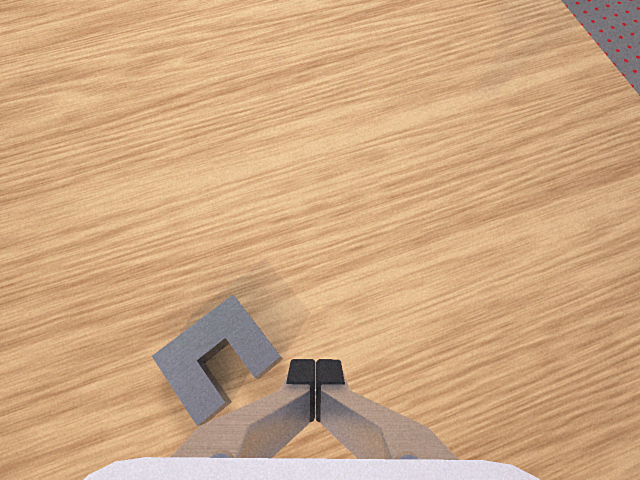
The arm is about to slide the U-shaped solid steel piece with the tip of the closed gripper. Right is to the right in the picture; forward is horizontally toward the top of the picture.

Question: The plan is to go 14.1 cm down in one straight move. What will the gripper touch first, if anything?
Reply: Nothing
